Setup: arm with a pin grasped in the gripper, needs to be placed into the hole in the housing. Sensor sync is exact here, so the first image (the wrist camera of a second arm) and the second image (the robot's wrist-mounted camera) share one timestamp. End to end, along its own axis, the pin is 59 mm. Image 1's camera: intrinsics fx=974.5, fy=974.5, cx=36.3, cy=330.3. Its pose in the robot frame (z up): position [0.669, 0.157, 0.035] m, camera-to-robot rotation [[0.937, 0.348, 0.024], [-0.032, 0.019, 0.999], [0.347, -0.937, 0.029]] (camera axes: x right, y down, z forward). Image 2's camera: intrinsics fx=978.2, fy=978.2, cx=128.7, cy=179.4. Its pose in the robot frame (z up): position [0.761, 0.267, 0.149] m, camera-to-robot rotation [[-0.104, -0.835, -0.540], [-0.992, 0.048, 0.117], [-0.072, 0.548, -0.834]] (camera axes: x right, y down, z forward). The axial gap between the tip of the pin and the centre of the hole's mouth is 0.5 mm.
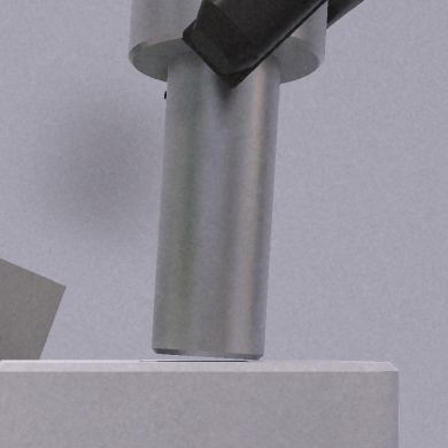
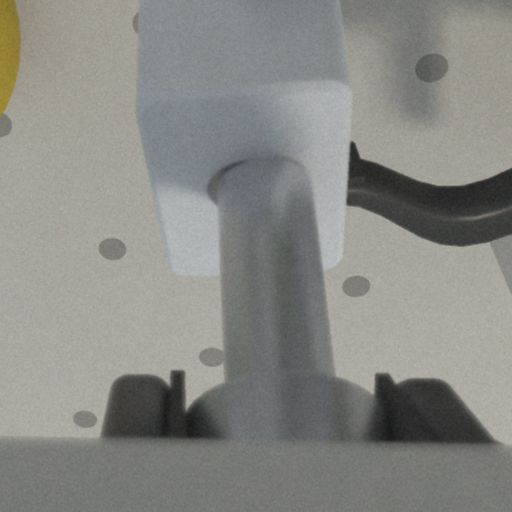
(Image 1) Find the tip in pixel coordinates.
(206, 356)
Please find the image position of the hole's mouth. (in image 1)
(195, 361)
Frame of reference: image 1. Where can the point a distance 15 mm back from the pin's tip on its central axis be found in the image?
(214, 221)
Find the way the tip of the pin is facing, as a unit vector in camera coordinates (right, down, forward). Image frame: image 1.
[-0.06, 1.00, -0.01]
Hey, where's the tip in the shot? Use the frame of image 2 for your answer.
(264, 186)
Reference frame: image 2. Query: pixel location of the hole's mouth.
(254, 188)
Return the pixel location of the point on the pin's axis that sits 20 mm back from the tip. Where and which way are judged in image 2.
(274, 318)
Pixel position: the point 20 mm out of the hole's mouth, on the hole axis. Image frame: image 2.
(262, 324)
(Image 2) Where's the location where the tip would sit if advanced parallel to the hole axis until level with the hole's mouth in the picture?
(264, 183)
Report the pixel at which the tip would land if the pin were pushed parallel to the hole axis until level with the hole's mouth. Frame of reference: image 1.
(206, 361)
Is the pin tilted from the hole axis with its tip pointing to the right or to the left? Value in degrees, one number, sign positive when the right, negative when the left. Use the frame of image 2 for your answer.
-1
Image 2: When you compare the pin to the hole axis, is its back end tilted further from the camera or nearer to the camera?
nearer
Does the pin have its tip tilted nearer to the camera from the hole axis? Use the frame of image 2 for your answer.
no
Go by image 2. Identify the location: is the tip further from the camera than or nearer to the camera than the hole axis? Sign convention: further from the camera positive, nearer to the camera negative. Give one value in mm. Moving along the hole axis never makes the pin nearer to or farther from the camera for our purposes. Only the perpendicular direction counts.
-1
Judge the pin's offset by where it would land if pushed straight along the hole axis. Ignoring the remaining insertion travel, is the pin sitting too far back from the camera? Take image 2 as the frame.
No.
